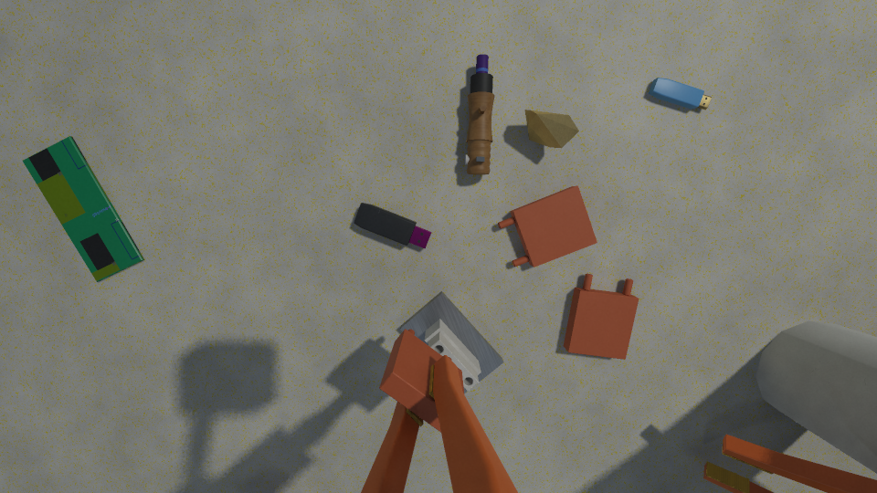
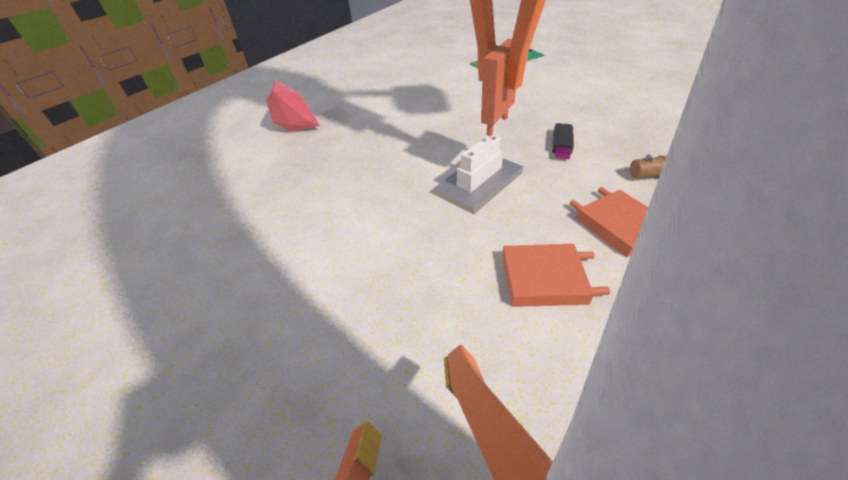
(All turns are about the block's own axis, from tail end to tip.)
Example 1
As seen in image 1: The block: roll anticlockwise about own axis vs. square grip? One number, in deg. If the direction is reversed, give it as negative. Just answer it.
10.7
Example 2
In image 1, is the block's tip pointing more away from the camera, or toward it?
away
